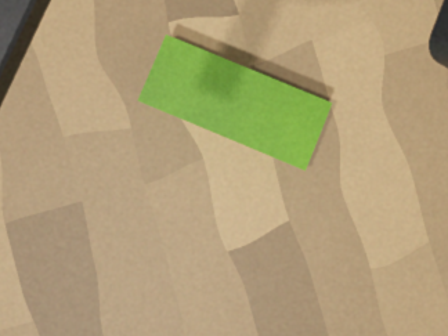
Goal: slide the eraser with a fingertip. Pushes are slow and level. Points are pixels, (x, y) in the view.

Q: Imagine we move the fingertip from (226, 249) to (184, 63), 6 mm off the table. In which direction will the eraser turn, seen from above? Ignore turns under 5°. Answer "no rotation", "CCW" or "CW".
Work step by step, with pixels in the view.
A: In the view, it goes mostly up.
The center of mass is at (235, 102).
The push's line passes left of the center of mass.
Pushing up, left of the center of mass, turns it clockwise.
Answer: CW
